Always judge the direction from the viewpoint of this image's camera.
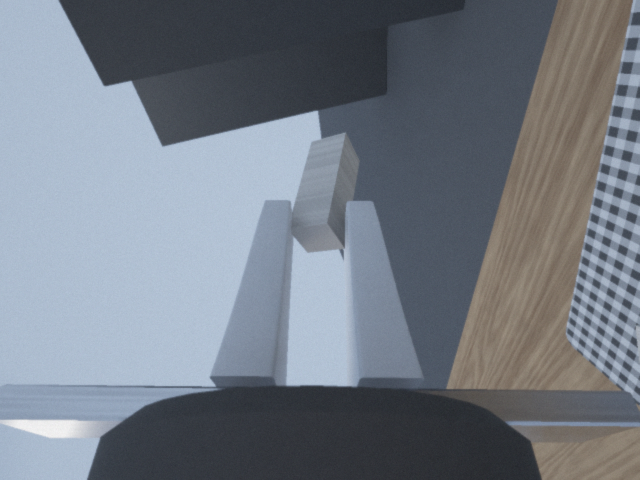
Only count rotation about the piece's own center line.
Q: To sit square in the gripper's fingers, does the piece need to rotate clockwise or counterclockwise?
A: Clockwise

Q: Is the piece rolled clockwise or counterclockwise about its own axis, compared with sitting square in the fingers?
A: Counterclockwise
